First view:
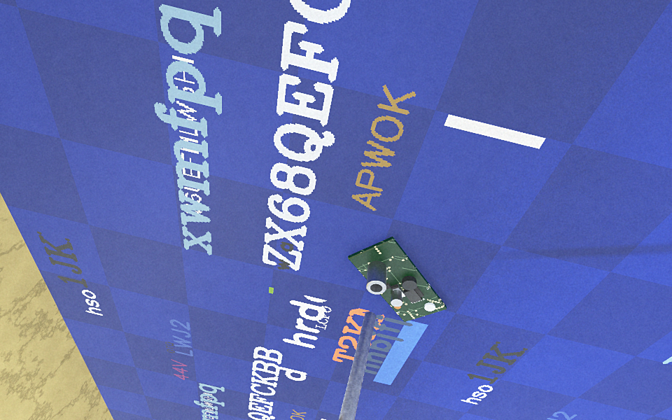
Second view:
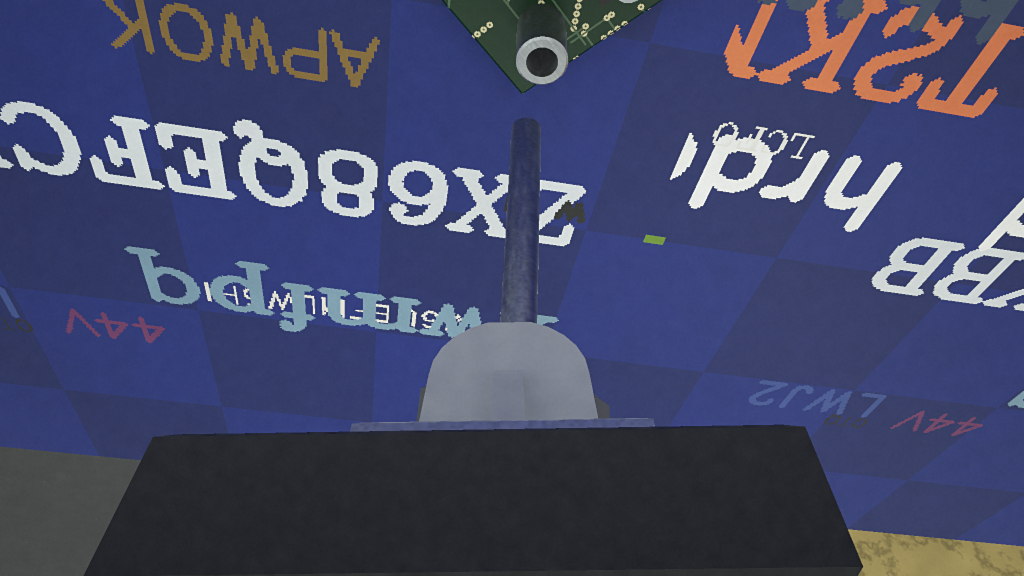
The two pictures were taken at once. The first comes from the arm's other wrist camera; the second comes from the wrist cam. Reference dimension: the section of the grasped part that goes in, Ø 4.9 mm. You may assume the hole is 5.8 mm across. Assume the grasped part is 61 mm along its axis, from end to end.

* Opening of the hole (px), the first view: [376, 288]
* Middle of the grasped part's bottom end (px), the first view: [370, 315]
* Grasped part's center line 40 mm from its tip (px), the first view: [347, 413]
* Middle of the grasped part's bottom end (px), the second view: [526, 129]
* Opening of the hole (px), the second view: [542, 62]
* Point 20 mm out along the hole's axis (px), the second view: [543, 125]
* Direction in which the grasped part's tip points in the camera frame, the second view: [0.04, -0.82, 0.57]
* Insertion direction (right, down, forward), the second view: [0.02, -0.73, 0.68]
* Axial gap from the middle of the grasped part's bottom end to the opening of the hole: 1.8 cm
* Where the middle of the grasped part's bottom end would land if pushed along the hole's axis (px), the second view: [526, 73]
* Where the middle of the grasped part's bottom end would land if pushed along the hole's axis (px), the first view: [372, 283]
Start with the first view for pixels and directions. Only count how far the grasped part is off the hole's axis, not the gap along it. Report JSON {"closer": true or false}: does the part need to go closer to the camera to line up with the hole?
{"closer": false}
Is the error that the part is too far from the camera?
No
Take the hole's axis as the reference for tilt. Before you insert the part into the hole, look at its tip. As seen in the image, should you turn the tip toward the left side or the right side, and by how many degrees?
The left side, 8.0 degrees
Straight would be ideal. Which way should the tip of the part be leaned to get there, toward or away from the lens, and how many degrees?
Toward the lens, 1.7°
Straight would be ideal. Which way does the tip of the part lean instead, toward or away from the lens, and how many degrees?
Away from the lens, 1.7°
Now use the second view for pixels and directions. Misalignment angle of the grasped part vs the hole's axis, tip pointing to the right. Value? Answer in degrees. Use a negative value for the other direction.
1.4
